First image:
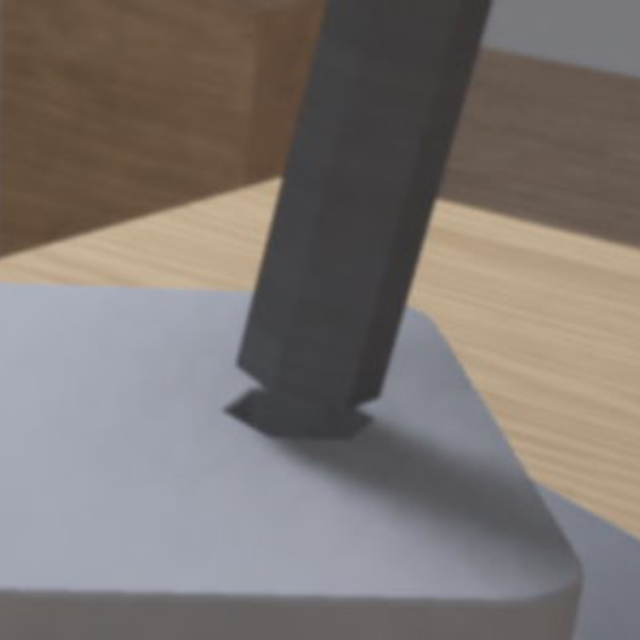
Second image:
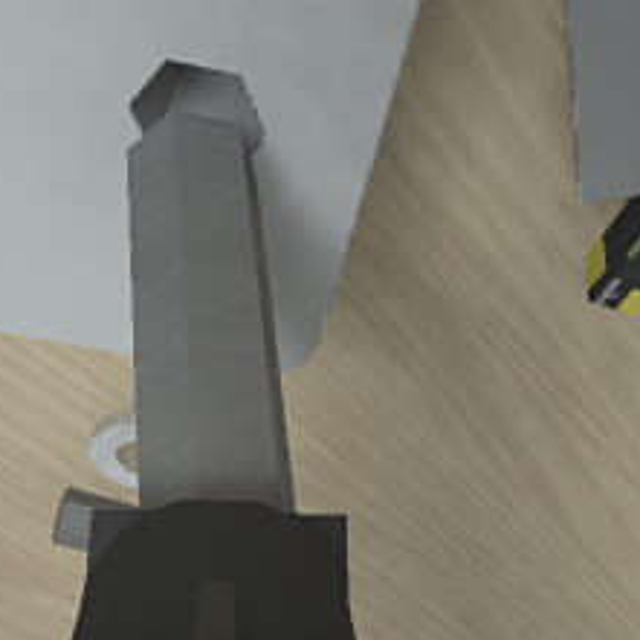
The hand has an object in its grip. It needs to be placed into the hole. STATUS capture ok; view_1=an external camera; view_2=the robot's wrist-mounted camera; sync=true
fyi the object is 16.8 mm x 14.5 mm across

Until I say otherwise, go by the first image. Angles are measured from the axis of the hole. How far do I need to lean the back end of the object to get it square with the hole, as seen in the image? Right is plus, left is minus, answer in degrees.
-9°
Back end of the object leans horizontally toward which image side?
Right
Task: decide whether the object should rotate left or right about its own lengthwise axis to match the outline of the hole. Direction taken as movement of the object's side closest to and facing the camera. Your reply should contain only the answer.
Right
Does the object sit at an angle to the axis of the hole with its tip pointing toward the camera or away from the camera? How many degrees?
3° toward
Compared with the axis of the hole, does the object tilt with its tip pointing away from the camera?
No
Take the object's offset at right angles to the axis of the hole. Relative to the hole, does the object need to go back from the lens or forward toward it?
Back from the lens, 2.5 mm.
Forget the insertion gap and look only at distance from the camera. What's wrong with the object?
Too close to the camera.
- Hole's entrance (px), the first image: (299, 412)
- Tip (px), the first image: (307, 381)
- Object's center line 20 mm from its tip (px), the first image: (353, 209)
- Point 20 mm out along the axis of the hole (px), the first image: (316, 242)
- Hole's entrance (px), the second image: (197, 122)
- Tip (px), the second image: (193, 164)
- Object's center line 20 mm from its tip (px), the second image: (202, 281)
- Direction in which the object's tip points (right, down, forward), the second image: [-0.11, -0.88, 0.47]
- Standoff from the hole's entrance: 0.47 cm
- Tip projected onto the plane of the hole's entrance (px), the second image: (196, 139)
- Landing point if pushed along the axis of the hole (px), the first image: (303, 420)
